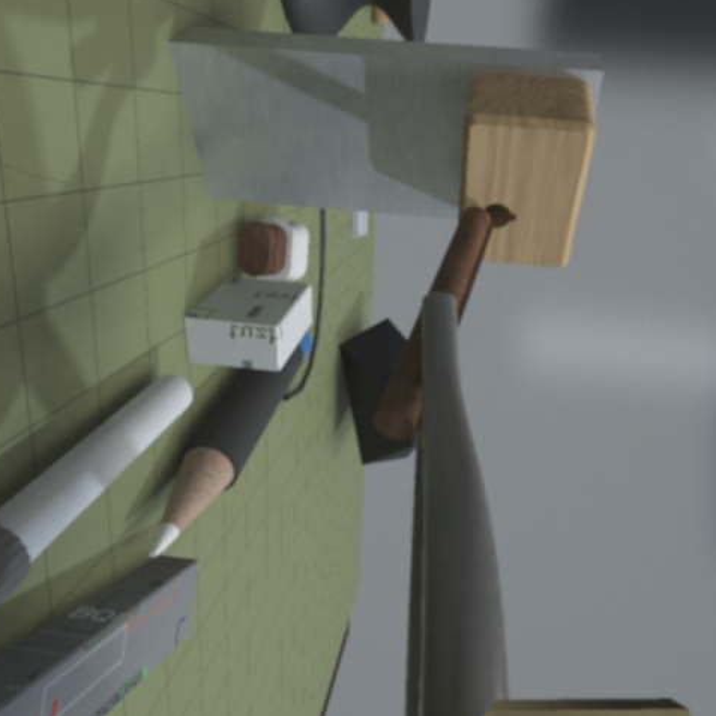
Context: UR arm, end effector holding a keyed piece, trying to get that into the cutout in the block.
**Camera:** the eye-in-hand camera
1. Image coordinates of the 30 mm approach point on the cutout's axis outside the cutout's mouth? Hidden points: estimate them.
[491, 293]

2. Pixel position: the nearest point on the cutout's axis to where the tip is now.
[496, 221]

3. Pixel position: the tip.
[476, 219]

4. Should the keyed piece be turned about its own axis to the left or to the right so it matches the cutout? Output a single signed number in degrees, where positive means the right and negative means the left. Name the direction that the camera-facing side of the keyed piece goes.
-8.8

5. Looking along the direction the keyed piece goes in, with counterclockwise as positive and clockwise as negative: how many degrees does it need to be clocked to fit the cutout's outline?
8.8°

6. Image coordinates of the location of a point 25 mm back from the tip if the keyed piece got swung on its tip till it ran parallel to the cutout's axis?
[469, 283]

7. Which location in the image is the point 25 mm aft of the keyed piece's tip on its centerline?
[454, 274]

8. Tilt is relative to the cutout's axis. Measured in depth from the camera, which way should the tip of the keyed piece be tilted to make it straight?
Toward the camera

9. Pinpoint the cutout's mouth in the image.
[496, 216]

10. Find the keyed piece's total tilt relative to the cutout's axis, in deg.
9.4
